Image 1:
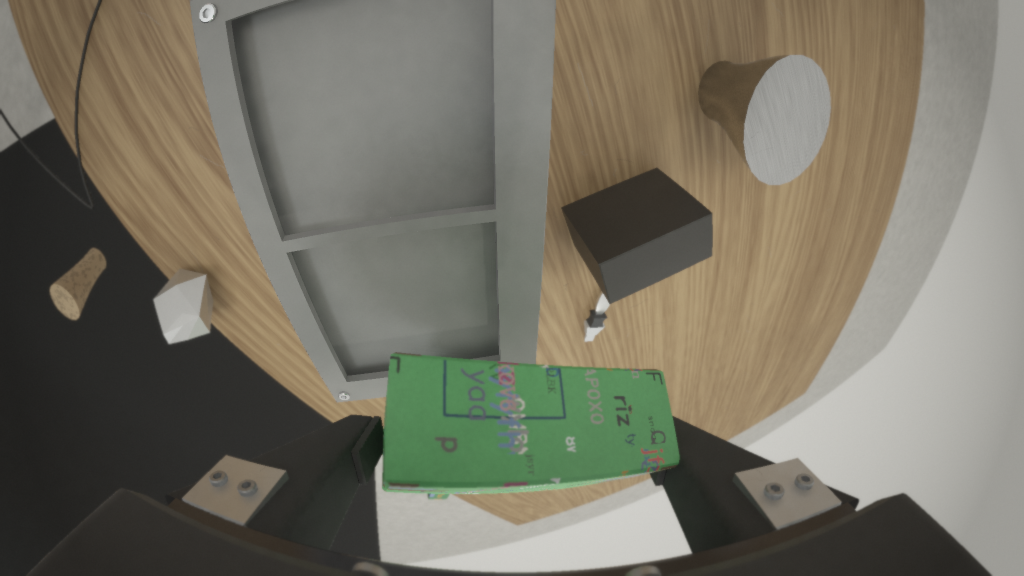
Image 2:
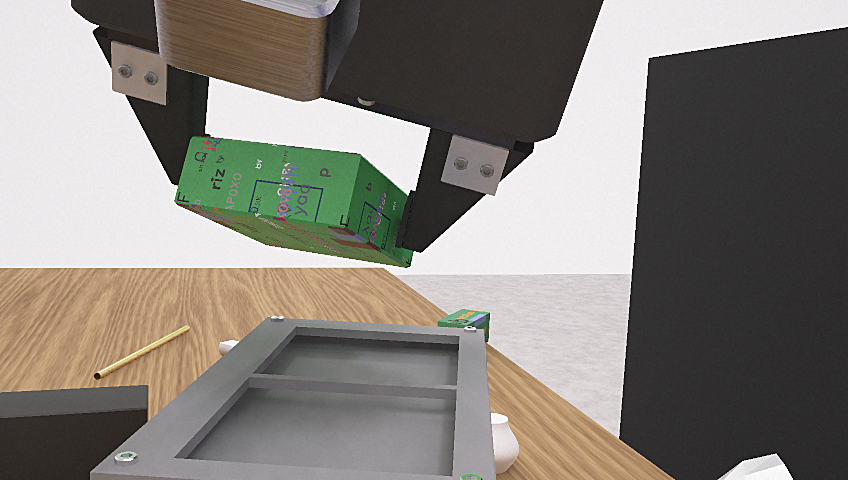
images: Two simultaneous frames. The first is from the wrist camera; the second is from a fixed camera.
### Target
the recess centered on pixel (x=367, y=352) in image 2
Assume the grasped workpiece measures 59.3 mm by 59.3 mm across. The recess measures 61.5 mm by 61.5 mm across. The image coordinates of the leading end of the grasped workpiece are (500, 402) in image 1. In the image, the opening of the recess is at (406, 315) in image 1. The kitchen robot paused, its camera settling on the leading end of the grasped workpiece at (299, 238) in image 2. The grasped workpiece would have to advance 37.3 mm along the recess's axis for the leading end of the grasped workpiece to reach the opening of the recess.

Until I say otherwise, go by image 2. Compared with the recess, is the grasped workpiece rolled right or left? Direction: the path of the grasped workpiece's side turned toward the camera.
Left
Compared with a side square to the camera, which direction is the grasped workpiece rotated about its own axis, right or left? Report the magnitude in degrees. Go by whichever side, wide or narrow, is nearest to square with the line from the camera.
29° left
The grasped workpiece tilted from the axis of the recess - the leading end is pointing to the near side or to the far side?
Near side
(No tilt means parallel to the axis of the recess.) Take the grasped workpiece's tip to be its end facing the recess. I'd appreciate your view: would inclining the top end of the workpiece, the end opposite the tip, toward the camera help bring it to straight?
Yes
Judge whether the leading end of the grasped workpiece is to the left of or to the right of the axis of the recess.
Left
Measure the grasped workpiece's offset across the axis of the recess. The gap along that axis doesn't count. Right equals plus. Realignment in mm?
23.7 mm
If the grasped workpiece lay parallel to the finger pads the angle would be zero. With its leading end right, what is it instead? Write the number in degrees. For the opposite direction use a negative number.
4
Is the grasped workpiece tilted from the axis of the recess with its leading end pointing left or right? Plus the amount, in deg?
11° left
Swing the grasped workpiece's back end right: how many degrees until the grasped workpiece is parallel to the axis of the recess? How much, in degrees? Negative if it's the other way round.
-11
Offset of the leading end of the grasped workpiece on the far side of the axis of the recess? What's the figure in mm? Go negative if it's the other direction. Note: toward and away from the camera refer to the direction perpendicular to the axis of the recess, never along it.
4.7
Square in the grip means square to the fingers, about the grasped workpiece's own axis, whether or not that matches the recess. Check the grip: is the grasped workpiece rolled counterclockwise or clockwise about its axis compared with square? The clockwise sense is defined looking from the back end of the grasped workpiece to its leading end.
Clockwise
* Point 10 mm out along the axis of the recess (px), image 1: (406, 338)
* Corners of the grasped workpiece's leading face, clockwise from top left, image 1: (395, 352), (656, 369), (553, 425), (387, 419)
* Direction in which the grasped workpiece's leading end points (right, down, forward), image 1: [-0.06, -0.85, 0.52]
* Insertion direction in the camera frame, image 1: [-0.22, -0.64, 0.73]
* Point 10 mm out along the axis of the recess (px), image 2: (368, 323)
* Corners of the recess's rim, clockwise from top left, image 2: (296, 326), (459, 335), (456, 385), (252, 373)
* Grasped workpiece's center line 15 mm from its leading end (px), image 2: (309, 195)
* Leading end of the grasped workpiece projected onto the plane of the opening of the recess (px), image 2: (296, 347)
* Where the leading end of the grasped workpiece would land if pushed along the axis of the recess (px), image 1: (479, 307)
